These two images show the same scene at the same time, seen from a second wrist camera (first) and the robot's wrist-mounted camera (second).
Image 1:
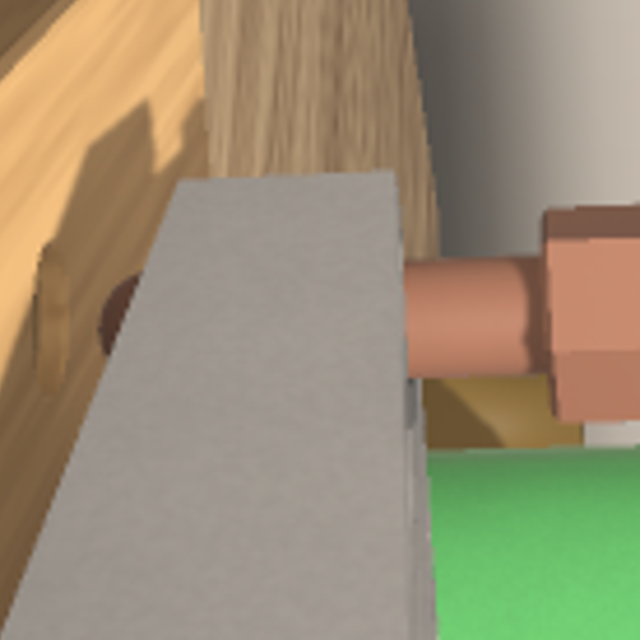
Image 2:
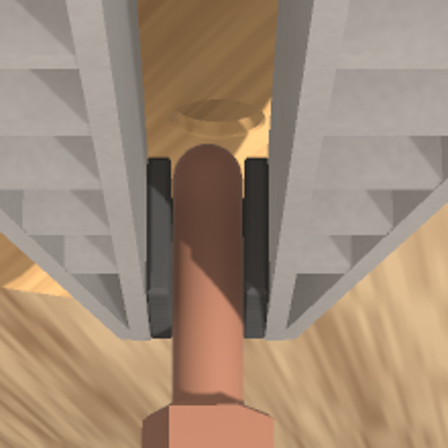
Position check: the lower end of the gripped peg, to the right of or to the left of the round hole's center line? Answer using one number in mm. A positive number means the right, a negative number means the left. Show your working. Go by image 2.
Tip at (207, 147), round hole at (218, 119)
Gap along the axis ≈ 3.1 mm
Pushed straight in, it lands at (207, 119)
Its miss has a component of 10.2 px to the left
Scale that way ≈ 9.79 px/mm
Offset = 10.2 / 9.79 = 1.0 mm
Answer: -1.0
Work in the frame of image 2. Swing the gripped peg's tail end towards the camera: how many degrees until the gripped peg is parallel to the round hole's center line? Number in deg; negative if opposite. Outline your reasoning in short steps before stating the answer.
Tip at (207, 147)
30 mm back along its center line: (207, 432)
If it were straight, that would be at (206, 432)
The difference has a component of 0.1 px further from the camera
At about 2.46 px/mm, that's 0.1 / 2.46 = 0.0 mm
Its tail end leans asin(0.0 / 30) = 0° that way
Answer: 0
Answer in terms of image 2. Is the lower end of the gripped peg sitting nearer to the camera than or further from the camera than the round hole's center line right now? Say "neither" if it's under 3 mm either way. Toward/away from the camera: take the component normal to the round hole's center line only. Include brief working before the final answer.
Image 2: tip at (207, 147), round hole at (218, 119)
Image 1: tip at (100, 330), round hole at (51, 319)
Let g be the gap along the axis, d the offset away from image 2's camera, and s the offset to the right in image 2
s ≈ -1.0 mm
In image 2 it looks 2.8 mm out along the axis: 0.91 g + 0.41 d = 2.8
In image 1 it looks 0.8 mm across the axis (down is positive): -0.71 d - 0.71 s = 0.8
Solving: g = 3.1 mm, d = -0.1 mm
Answer: neither
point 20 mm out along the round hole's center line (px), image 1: (364, 308)
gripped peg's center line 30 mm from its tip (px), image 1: (575, 312)
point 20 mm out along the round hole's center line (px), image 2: (217, 304)
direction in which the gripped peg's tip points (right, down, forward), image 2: [0.00, -0.96, 0.28]
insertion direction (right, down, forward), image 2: [0.00, -0.96, 0.28]
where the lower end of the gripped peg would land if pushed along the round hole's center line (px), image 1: (53, 331)
